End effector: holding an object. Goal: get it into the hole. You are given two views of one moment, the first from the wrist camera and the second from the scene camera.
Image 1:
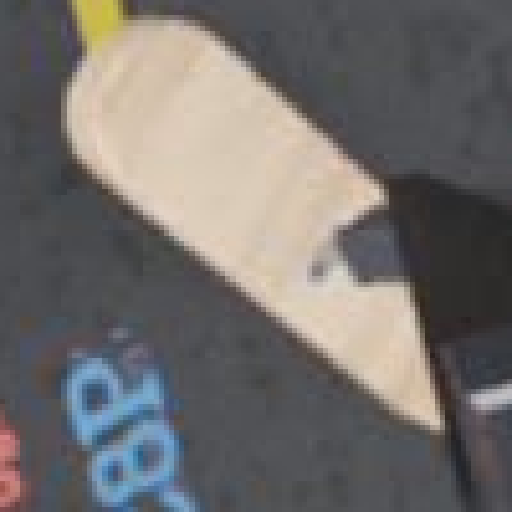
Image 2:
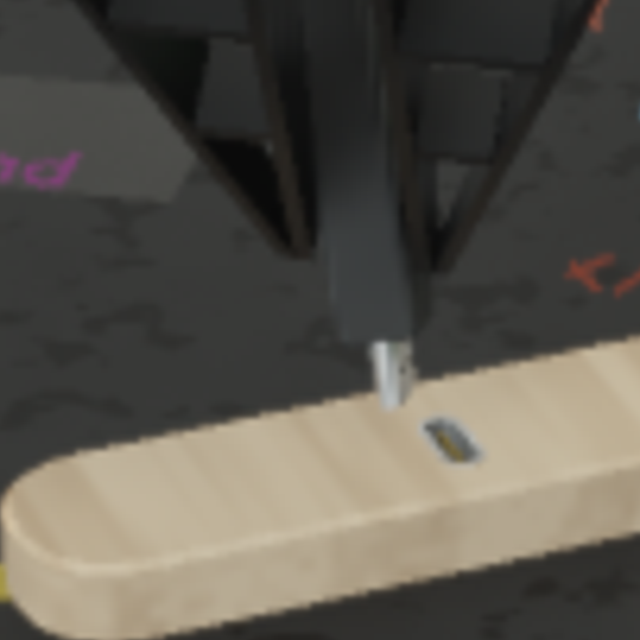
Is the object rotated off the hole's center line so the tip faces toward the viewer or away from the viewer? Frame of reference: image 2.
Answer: toward
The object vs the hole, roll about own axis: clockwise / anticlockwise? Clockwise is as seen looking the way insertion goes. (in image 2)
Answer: clockwise
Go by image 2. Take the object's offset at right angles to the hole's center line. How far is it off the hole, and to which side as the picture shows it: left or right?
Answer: 5.1 mm to the left
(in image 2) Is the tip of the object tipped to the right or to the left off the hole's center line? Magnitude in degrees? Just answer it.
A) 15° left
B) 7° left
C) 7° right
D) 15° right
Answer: C
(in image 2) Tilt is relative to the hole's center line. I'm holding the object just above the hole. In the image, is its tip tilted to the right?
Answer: Yes
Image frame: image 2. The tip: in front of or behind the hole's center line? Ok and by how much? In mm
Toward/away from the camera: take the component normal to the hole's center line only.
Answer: in front, 3.1 mm
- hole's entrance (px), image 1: (328, 253)
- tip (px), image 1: (328, 247)
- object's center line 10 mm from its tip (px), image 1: (382, 242)
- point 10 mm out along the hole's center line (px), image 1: (373, 267)
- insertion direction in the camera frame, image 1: [-0.49, -0.15, 0.86]
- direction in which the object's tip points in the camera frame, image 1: [-0.60, 0.10, 0.79]
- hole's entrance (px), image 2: (451, 441)
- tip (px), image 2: (398, 398)
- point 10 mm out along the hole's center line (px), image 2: (449, 352)
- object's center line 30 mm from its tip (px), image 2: (350, 101)
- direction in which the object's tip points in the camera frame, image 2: [0.16, 0.97, 0.19]
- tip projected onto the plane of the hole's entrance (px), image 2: (400, 458)
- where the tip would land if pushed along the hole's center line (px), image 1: (299, 238)
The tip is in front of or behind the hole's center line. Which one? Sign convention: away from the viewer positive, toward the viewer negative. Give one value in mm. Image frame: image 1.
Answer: -5.9
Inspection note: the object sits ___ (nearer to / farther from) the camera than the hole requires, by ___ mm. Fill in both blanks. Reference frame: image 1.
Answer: Nearer to, 5.9 mm
